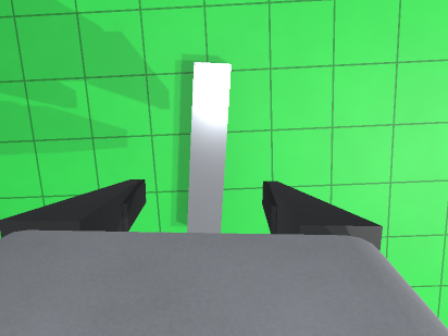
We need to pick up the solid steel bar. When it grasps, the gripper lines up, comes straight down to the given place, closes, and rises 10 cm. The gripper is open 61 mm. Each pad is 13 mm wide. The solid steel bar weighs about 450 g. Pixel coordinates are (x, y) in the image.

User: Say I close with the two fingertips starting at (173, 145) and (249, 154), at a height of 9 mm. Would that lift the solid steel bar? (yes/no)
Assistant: yes
